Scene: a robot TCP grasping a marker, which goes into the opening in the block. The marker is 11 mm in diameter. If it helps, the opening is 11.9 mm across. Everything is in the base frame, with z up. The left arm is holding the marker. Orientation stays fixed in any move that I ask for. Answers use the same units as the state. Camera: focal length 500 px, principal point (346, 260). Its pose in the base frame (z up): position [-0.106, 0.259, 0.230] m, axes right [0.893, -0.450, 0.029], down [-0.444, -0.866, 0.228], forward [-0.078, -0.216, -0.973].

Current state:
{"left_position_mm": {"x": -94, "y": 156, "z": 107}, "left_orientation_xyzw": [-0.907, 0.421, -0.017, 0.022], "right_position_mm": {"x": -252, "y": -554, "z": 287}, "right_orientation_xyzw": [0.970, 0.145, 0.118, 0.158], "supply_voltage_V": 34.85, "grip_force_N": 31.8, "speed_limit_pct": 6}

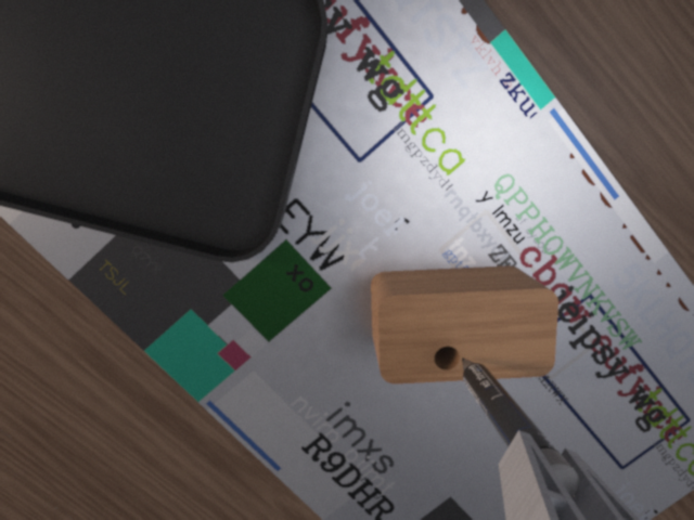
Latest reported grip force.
31.8 N

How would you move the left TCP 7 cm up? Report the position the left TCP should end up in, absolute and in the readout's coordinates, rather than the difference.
{"x": -94, "y": 156, "z": 177}
